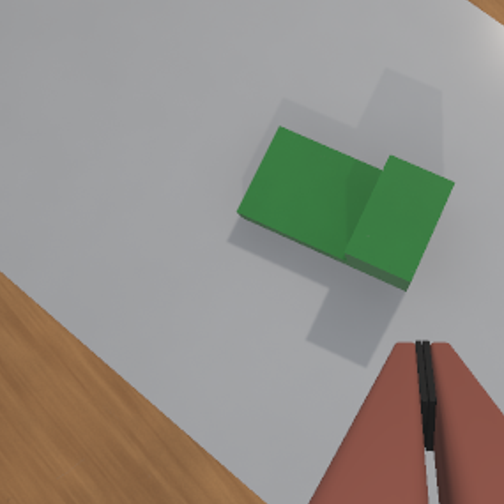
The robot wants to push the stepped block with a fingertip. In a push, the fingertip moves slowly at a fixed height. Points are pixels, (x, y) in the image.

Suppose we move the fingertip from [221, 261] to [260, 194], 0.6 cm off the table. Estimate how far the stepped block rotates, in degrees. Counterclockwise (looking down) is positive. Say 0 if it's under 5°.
-18
